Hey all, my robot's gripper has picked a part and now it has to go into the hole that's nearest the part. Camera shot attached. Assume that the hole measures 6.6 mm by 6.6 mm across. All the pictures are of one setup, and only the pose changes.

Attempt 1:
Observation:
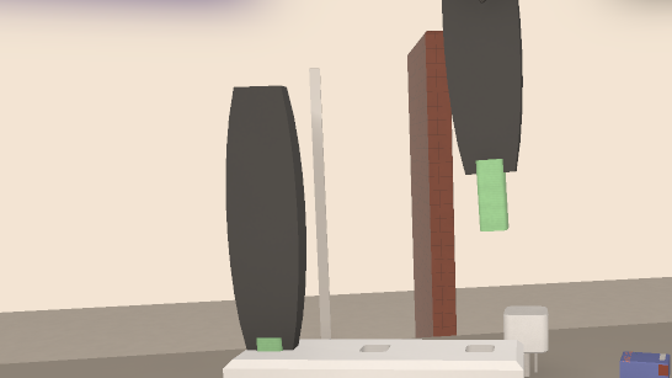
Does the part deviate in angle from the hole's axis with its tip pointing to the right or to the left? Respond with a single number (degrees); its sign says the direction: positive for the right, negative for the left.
2

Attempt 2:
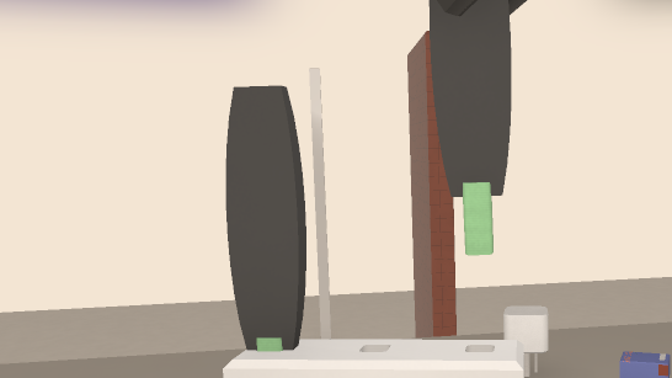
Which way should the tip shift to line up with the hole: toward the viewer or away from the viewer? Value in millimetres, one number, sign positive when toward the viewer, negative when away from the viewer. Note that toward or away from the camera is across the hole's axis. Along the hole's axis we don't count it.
-3.9
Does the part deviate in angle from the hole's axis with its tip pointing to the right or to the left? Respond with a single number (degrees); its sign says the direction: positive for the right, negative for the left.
1

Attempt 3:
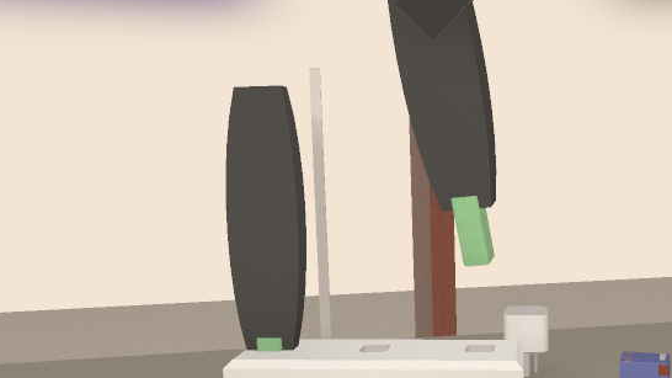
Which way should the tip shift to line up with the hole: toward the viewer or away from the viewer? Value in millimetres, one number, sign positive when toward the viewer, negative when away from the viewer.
-2.3
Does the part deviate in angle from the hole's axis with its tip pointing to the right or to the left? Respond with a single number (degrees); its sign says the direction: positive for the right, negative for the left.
9

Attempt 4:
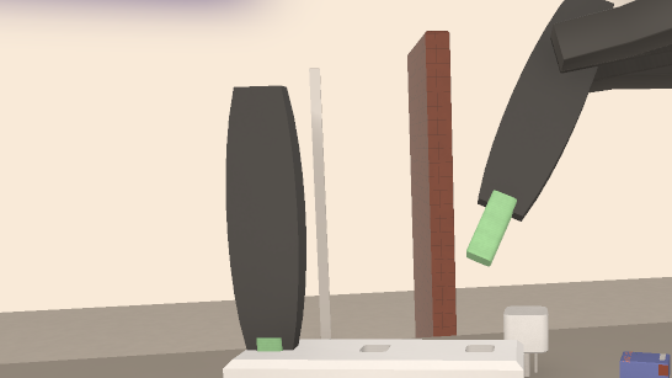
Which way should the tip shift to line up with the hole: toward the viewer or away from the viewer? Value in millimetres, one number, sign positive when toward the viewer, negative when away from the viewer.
0.1
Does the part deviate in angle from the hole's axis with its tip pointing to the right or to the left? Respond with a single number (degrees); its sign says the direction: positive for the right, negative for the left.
-24
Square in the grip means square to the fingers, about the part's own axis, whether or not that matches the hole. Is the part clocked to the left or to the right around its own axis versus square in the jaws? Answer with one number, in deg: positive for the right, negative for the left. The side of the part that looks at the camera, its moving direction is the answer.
0

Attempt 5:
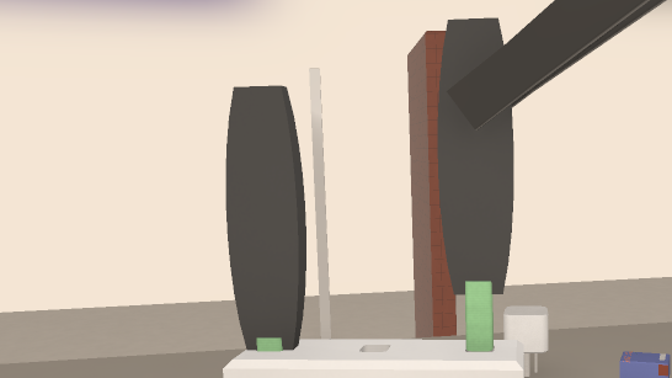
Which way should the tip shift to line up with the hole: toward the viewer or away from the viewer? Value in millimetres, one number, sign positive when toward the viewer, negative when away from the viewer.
0.0
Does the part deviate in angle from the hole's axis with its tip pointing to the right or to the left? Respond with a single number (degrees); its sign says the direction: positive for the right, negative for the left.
0
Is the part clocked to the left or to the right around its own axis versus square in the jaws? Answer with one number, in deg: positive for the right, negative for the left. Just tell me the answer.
0

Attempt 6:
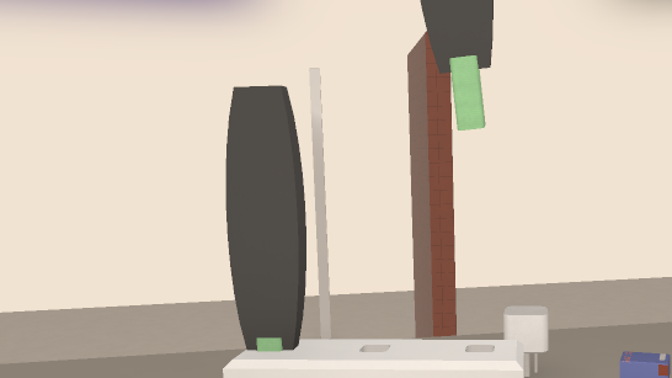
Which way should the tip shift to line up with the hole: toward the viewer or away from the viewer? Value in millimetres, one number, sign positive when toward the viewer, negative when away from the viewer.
1.8
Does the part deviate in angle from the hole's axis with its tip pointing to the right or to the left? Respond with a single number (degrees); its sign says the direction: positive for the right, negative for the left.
5

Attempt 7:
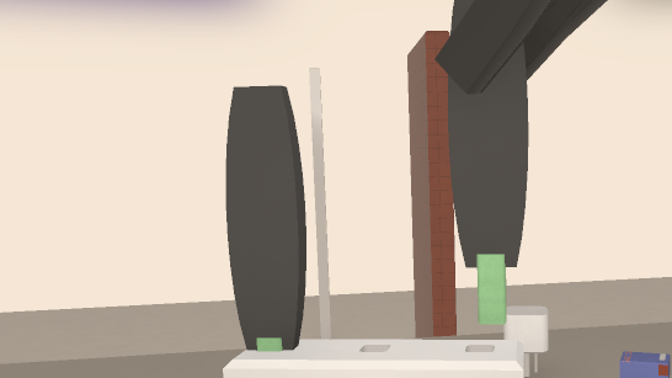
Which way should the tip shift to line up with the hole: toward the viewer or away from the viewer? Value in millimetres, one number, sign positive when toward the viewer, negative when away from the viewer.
-3.3
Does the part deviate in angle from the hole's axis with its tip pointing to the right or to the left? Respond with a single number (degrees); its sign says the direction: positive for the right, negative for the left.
0
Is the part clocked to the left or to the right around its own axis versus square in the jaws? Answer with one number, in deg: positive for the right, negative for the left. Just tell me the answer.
24

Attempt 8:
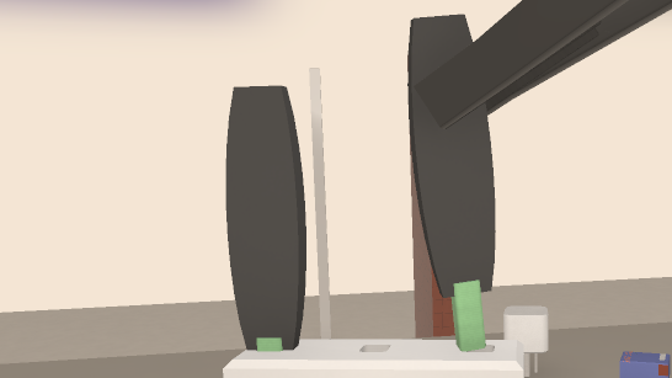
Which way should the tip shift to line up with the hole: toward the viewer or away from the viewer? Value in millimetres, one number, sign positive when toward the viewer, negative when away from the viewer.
0.2
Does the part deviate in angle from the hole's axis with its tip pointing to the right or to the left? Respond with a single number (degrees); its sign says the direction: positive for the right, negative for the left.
4
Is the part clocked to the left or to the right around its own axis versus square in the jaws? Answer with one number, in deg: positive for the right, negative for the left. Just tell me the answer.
19
